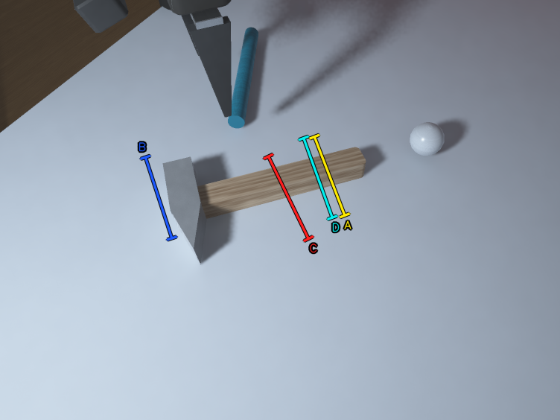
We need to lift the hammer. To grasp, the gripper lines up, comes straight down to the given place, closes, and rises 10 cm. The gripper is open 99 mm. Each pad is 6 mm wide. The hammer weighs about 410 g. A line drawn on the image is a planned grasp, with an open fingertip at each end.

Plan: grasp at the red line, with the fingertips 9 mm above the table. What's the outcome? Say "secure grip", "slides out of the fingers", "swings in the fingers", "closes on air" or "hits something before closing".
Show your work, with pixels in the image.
Open fingertips: (268, 156) and (308, 238)
Way in: clear.
The fingers overlap it by 9 mm from their tips.
Width at the pads: 23 mm
Once gripped, the pads press on it about 15° from head-on.
Weight: about 410 g
Center of mass: (195, 199), 76 mm horizontally from the middle of where it's gripped
That's more twist than the pads can resist.
Answer: swings in the fingers
